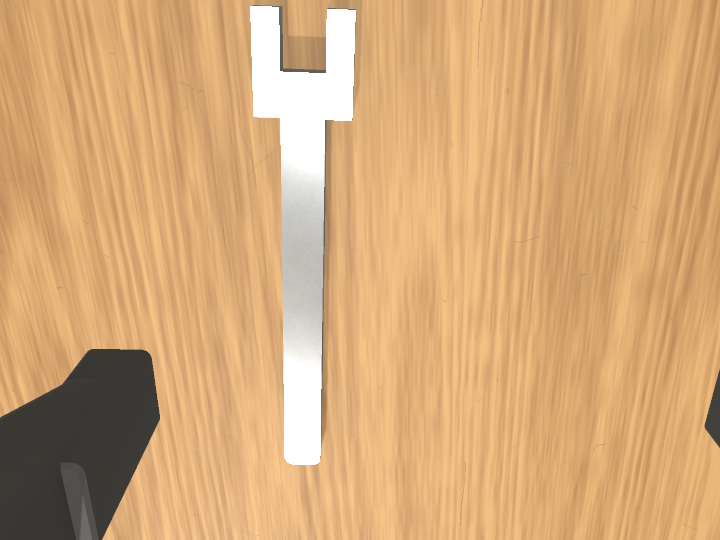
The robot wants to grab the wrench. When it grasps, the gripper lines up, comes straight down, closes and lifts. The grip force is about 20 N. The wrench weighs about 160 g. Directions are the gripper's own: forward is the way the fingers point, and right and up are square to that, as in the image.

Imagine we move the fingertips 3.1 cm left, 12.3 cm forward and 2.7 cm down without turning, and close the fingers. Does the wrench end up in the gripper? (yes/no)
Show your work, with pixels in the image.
Open fingertips: [184, 245] and [425, 248]
Their height above the table: 0.5 cm
Way in: clear.
The fingers overlap it by 0.3 cm from their tips.
Width at the pads: 1.3 cm
Once gripped, the pads press on it head-on.
Weight: about 160 g
Center of mass: [303, 245], 0.0 cm horizontally from the middle of where it's gripped
The pads can hold that.
Answer: yes
